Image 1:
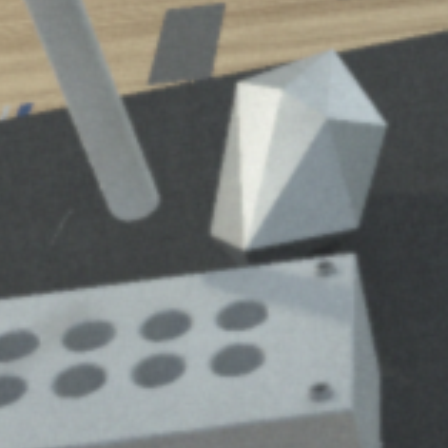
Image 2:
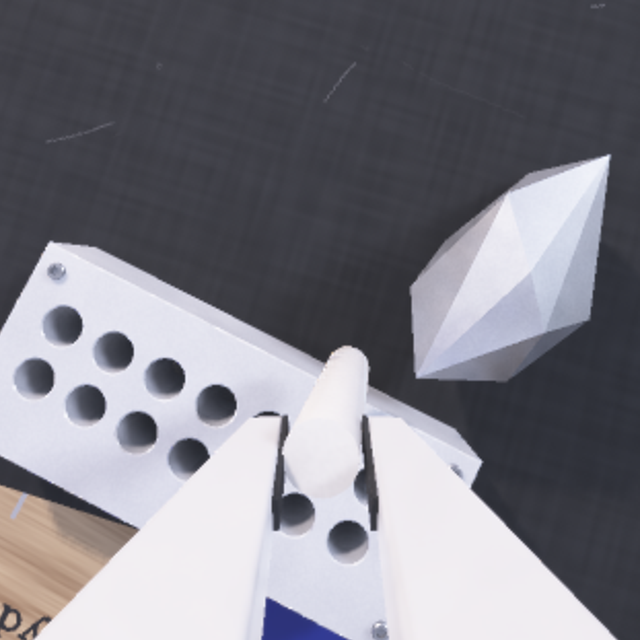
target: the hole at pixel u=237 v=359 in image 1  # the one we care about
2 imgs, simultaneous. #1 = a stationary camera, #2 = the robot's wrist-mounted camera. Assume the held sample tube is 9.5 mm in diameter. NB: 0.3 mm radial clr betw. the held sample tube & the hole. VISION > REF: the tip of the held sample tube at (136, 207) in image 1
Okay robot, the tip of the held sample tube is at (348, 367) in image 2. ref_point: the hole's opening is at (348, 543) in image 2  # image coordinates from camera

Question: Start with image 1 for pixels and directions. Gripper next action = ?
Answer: Swing the held sample tube's rear end 5° right and 2° to the far side, pivoting on its tip. Move the held sample tube 10.4 mm right and 41.7 mm to the near side. Then slide it straight in.
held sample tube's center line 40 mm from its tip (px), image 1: (62, 24)
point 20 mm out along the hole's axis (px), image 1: (212, 266)
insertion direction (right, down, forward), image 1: [0.09, 0.79, 0.60]
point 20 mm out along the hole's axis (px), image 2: (351, 587)
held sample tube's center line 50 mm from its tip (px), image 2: (329, 430)
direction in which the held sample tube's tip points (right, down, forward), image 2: [0.09, 0.08, 0.99]
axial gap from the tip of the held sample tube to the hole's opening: 12.0 mm
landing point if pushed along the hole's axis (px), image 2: (346, 359)
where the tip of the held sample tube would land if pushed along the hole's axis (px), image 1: (151, 259)
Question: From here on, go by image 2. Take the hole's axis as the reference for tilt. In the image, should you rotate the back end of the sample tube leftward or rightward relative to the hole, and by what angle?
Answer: Rightward, 5°
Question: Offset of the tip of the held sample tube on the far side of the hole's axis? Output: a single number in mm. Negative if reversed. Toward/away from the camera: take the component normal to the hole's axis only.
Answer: -42.7
